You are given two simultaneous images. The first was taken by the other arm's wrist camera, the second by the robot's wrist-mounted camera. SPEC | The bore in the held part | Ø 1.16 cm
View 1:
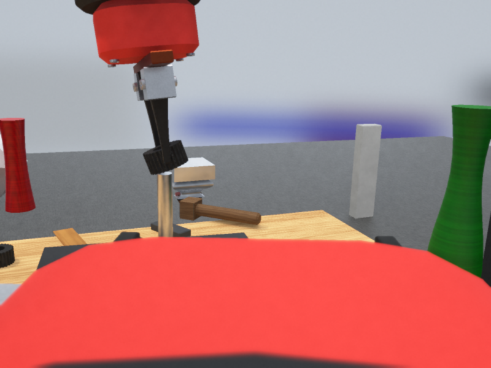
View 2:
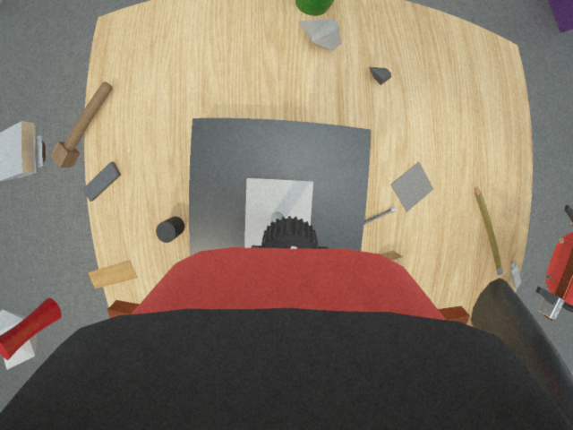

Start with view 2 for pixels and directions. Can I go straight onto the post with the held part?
No. Tilt the held part's tail end 9° right and 18° to the near side, pivoting on its leading end. Shift the held part 3.7 mm left and 2.0 mm to the far side. Then push it straight on.
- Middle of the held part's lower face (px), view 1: (169, 166)
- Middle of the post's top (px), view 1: (164, 173)
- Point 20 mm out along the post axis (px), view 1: (163, 141)
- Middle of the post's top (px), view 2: (282, 243)
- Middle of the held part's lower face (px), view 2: (289, 239)
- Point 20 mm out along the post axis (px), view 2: (285, 257)
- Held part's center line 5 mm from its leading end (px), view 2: (289, 246)
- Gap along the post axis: 4.5 mm
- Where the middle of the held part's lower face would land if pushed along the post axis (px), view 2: (289, 237)
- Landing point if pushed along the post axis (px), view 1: (169, 174)
